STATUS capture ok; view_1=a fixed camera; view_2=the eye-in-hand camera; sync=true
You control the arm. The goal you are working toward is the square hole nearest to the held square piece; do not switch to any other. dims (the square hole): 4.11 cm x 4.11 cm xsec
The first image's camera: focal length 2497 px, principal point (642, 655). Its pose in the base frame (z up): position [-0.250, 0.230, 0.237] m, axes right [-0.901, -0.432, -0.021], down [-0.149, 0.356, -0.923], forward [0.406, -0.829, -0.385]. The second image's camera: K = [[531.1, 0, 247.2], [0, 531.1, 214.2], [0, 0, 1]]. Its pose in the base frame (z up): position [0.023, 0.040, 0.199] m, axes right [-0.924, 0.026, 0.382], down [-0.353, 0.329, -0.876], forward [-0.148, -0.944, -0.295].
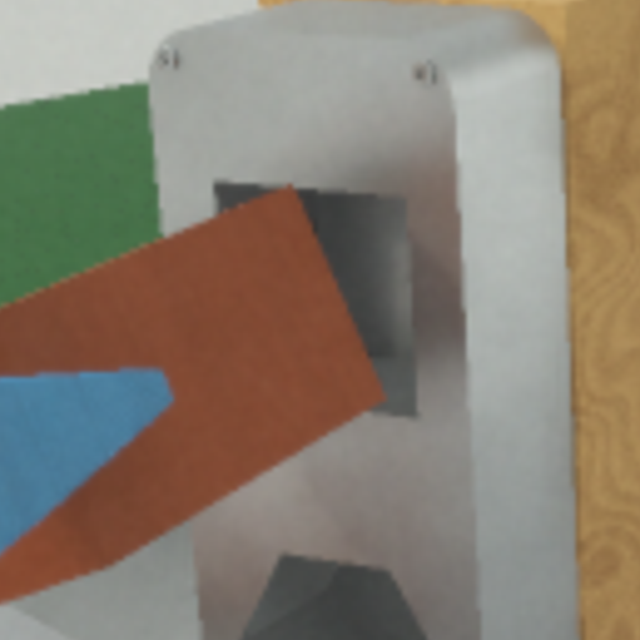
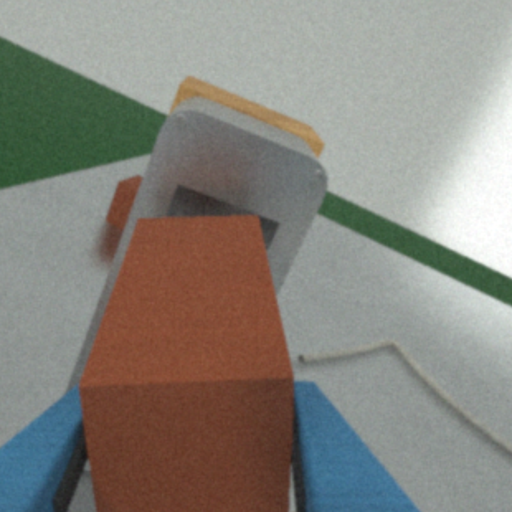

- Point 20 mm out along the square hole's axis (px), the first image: (254, 326)
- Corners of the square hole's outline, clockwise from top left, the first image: (213, 180), (405, 197), (418, 419), (232, 395)
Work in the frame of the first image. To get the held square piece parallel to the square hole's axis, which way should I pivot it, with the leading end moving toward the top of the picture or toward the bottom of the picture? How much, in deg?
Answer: 2° down
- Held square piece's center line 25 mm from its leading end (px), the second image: (198, 307)
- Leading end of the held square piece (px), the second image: (200, 270)
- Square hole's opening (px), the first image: (315, 299)
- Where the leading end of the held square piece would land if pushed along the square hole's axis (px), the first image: (304, 303)
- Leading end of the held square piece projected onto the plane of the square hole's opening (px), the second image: (203, 250)
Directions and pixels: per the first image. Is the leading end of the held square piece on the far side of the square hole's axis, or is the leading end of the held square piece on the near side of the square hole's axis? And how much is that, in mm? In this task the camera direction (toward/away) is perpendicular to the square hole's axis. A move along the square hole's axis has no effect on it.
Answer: 2.7 mm to the far side
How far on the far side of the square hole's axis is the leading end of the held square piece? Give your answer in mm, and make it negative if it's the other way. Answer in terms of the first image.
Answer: +2.7
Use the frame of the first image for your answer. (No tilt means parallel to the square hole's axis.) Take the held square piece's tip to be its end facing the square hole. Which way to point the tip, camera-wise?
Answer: Toward the camera.
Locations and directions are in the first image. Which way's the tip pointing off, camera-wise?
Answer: Away from the camera.
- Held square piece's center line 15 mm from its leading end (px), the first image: (206, 349)
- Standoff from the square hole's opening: 17.4 mm
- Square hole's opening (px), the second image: (210, 251)
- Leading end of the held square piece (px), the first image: (251, 326)
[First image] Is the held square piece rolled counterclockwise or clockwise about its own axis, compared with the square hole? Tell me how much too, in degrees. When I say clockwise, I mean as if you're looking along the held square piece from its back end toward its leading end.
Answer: 23° counterclockwise
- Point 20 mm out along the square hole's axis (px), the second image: (207, 273)
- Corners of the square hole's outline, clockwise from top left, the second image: (178, 183), (280, 223), (239, 312), (141, 278)
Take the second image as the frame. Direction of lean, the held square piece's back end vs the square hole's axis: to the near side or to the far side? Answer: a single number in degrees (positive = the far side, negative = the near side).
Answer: +2
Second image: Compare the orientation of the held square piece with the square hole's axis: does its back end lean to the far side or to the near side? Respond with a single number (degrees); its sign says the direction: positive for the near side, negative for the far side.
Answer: -2
